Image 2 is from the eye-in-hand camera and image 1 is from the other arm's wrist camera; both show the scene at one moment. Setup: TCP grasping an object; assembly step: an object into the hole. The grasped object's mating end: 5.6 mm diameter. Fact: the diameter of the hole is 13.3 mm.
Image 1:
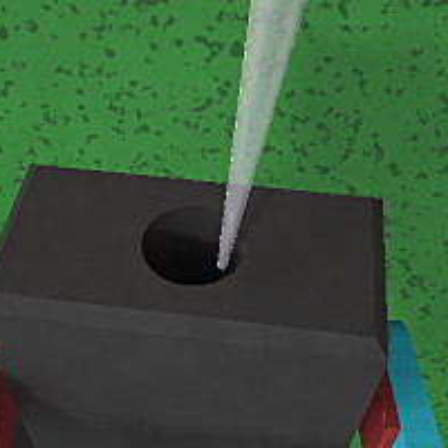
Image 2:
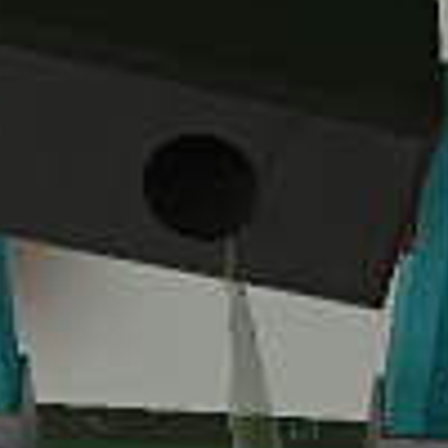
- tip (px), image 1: [222, 265]
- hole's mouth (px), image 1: [193, 244]
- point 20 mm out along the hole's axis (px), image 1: [193, 117]
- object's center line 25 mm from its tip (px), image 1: [261, 81]
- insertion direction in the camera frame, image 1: [0.01, 0.59, 0.80]
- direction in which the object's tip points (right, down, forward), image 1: [-0.10, 0.64, 0.76]
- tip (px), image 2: [230, 244]
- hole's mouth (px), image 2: [201, 189]
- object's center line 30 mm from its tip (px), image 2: [252, 418]
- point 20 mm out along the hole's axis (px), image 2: [191, 310]
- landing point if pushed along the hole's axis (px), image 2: [231, 232]
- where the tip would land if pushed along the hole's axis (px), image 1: [221, 276]
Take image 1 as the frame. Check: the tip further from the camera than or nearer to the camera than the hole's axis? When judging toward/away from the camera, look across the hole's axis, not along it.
nearer
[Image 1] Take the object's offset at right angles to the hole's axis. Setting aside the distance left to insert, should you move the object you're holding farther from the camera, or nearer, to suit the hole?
Farther
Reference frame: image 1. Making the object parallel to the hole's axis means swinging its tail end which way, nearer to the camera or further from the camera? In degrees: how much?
nearer, 4°
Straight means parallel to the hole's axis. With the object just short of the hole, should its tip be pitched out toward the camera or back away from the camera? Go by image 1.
Back away from the camera
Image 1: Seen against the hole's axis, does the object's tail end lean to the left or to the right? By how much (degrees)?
right, 6°
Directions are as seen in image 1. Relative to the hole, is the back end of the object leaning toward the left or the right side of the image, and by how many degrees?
Toward the right side, 6 degrees
